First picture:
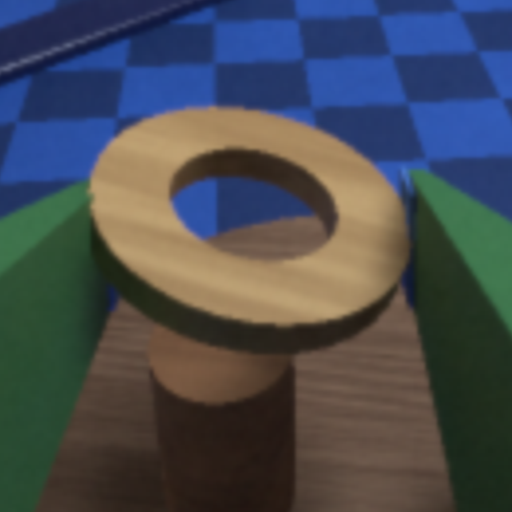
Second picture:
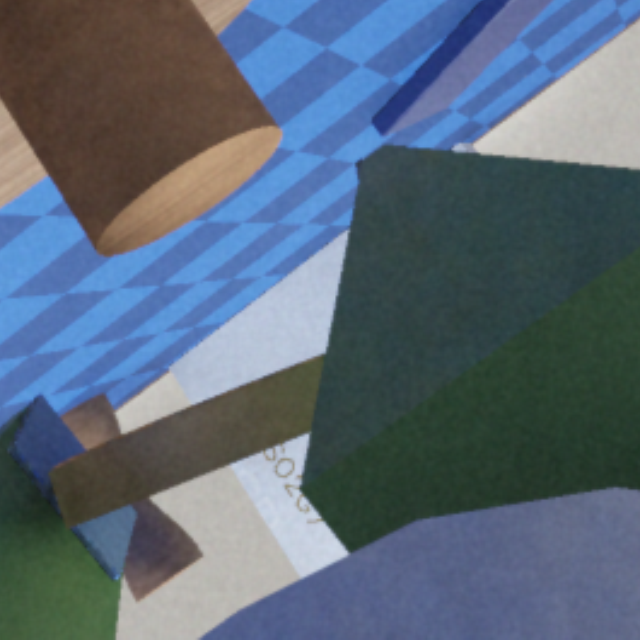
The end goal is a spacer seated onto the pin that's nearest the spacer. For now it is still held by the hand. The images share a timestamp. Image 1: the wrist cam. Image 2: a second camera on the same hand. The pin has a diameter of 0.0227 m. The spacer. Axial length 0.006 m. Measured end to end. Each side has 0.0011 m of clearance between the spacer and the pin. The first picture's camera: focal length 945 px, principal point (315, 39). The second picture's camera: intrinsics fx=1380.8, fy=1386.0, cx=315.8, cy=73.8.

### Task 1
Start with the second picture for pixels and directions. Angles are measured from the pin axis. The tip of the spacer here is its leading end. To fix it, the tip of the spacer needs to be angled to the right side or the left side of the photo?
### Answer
It needs to be angled to the left side.
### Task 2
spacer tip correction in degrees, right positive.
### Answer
-13.0
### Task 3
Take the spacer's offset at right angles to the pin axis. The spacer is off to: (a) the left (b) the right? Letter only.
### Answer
a
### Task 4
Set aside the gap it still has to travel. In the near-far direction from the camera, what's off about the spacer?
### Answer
It's too far from the camera.
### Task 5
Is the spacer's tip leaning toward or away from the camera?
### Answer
It's leaning toward the camera.
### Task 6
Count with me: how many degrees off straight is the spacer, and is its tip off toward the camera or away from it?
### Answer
2.9 degrees, toward the camera.
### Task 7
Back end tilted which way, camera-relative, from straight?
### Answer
Away from the camera.
